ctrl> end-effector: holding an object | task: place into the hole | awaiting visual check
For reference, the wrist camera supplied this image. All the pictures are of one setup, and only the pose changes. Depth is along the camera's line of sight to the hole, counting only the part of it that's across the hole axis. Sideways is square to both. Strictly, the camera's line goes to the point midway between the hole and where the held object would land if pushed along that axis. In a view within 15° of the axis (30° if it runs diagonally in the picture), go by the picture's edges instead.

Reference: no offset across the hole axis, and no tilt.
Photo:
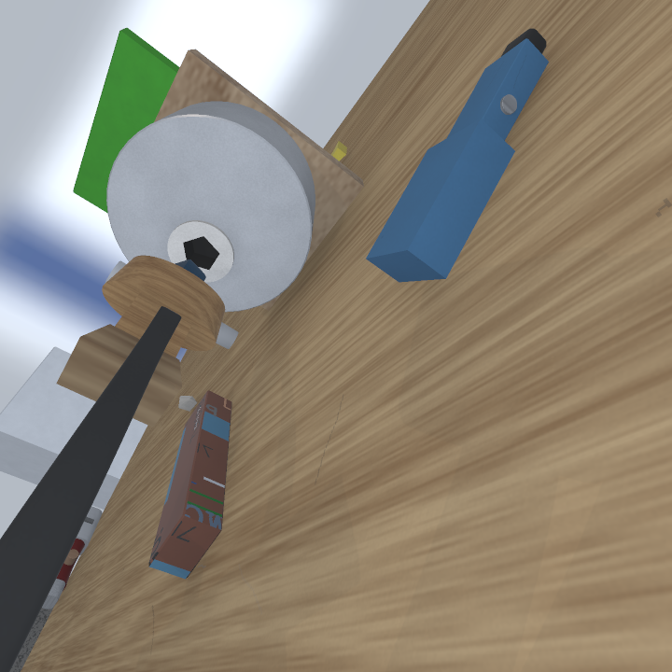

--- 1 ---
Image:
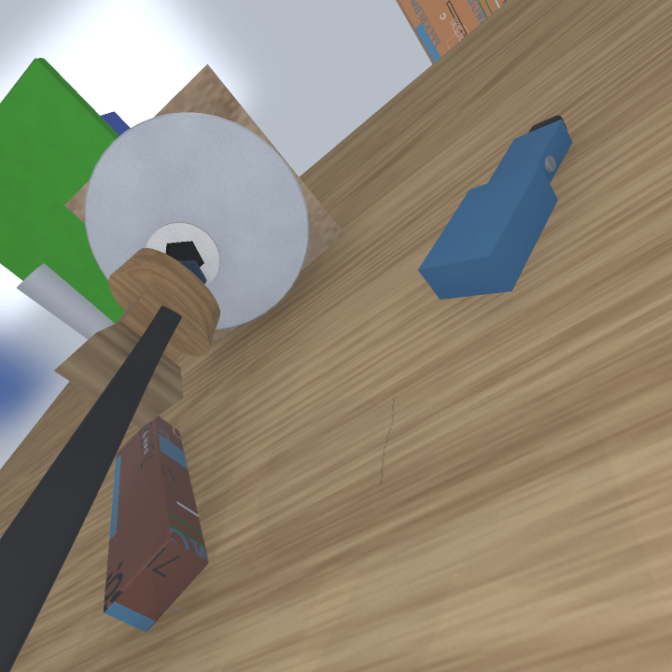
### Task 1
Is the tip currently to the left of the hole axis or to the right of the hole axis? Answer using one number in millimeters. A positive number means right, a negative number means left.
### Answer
4.5
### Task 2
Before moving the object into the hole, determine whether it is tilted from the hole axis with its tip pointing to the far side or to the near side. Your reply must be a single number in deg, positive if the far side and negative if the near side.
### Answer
-13

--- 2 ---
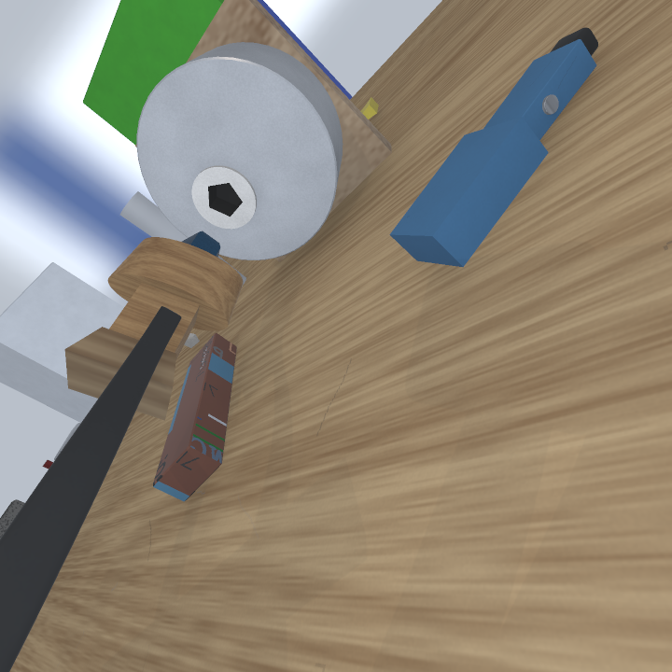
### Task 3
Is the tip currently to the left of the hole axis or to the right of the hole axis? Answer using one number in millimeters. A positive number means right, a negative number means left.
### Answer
2.4
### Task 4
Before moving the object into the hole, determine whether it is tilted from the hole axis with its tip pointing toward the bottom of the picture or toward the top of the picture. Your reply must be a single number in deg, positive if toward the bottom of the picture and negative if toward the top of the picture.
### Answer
-6
